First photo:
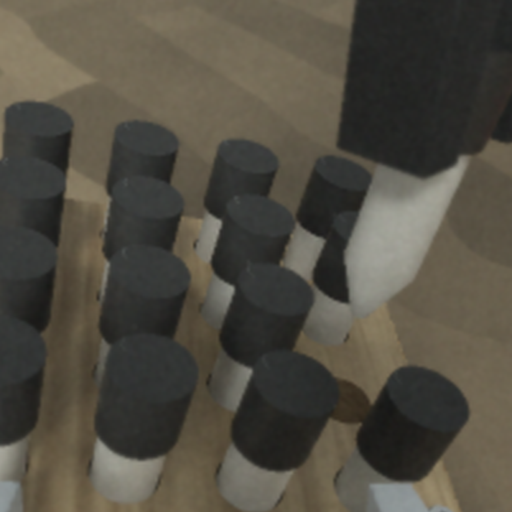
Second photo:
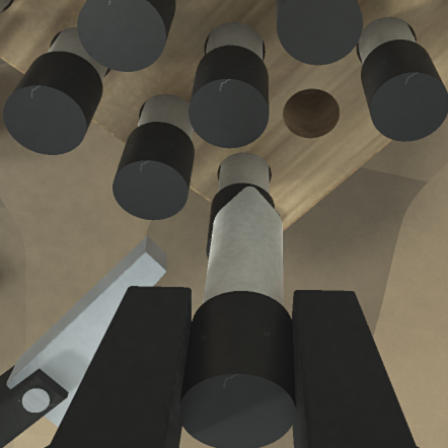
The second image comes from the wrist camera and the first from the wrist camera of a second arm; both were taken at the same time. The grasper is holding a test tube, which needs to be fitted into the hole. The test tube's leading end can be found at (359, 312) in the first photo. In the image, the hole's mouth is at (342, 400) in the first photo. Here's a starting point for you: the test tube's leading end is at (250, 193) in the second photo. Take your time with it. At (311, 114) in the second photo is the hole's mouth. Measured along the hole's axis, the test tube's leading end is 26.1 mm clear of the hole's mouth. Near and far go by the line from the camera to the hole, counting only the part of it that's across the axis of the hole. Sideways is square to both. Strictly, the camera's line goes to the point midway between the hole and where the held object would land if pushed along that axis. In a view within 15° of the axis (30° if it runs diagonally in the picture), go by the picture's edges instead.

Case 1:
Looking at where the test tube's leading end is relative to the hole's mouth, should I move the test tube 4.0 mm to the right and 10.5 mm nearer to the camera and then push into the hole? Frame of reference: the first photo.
No. That move goes the wrong way. Tilt the test tube's rear end 3° to the right, pivoting on its tip. Shift the test tube 4.0 mm to the right and 10.5 mm further from the camera. Then push it straight in.
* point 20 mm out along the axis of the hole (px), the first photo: (386, 318)
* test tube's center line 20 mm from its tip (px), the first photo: (409, 194)
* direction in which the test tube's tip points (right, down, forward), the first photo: [-0.19, 0.73, 0.66]
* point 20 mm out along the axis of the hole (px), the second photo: (318, 174)
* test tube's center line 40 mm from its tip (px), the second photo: (237, 407)
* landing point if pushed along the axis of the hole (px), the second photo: (252, 110)
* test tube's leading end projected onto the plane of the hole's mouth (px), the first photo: (302, 426)
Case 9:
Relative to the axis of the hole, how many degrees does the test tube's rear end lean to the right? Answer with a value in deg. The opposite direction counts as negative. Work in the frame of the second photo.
-1
